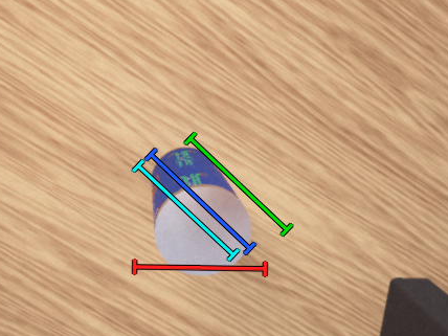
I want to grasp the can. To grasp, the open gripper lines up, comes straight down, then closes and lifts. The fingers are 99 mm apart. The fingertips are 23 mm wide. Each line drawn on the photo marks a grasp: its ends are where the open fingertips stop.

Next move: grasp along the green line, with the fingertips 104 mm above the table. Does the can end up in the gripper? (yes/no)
no
